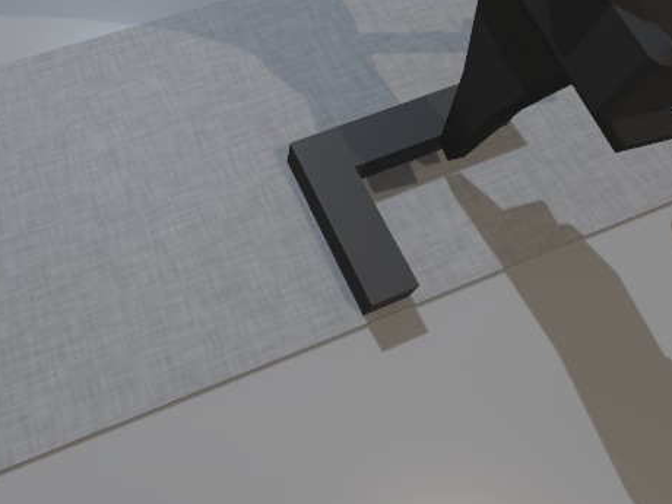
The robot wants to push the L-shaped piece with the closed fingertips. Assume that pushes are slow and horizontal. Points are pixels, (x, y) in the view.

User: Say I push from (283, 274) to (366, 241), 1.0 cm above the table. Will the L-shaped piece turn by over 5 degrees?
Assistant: Yes.
